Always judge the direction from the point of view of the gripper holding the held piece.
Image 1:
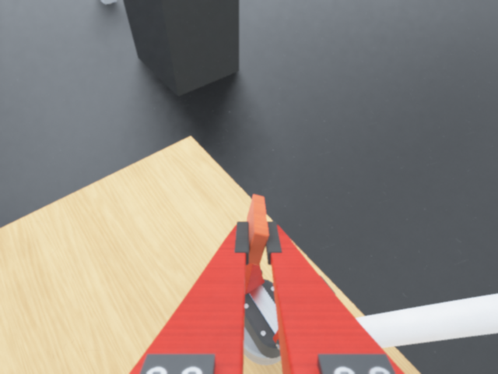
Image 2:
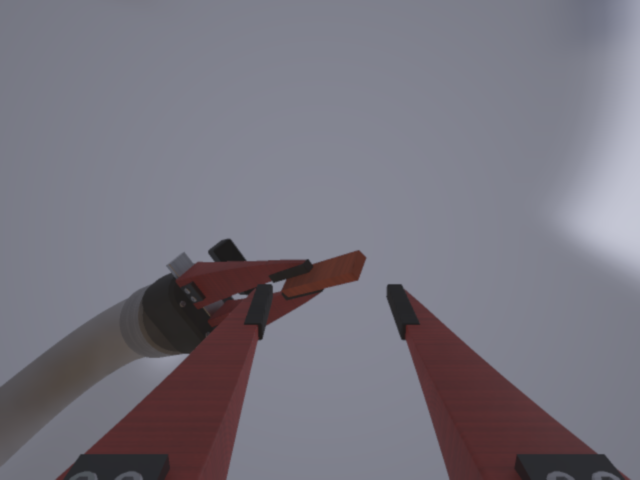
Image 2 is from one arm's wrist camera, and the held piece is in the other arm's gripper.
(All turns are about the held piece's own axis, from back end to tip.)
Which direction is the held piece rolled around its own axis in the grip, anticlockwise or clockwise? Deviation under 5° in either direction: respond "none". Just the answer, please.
Clockwise
